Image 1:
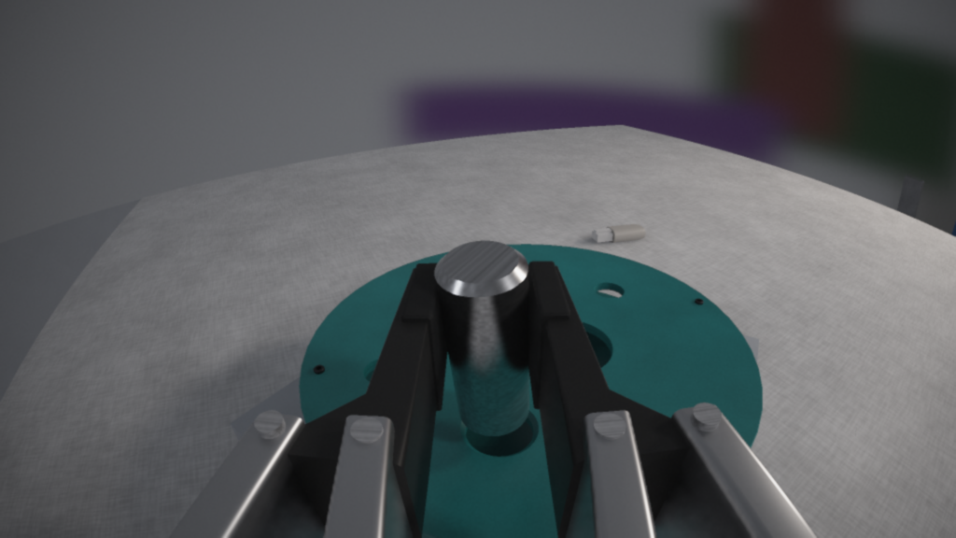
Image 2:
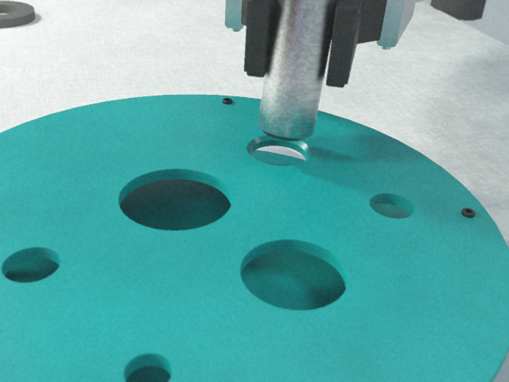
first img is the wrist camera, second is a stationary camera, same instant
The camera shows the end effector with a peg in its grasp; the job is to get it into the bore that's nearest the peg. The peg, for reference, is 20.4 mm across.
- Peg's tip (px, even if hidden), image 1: [494, 411]
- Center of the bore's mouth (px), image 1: [499, 427]
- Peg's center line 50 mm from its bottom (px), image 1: [481, 271]
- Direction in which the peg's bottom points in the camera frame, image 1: [0.08, 0.83, 0.55]
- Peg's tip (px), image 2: [284, 132]
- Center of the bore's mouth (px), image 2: [278, 149]
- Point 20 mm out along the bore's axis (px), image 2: [283, 99]
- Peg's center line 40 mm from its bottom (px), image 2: [304, 19]
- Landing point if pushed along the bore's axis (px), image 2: [283, 150]
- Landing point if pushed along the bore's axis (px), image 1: [494, 427]

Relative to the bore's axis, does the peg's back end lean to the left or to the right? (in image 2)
Right

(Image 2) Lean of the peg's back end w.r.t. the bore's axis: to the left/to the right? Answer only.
Right

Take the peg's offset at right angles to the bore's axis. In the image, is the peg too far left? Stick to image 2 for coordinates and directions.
No

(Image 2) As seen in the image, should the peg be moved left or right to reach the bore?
Left

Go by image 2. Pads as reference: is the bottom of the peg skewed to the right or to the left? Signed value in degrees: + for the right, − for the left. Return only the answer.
-3.2

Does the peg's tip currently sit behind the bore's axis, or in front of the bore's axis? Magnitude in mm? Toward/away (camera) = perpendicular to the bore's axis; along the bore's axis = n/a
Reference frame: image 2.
In front, 0.1 mm

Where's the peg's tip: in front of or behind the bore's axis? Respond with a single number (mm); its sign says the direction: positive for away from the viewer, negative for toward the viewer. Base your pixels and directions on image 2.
-0.1

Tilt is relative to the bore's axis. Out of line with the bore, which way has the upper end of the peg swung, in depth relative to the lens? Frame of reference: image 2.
Away from the lens
